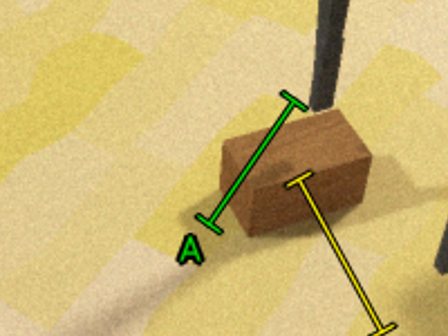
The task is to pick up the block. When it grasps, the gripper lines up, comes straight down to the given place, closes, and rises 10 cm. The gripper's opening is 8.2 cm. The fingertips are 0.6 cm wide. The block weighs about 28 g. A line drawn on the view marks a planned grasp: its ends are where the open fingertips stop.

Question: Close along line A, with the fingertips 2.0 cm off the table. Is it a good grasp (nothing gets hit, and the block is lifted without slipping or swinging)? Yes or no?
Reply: No
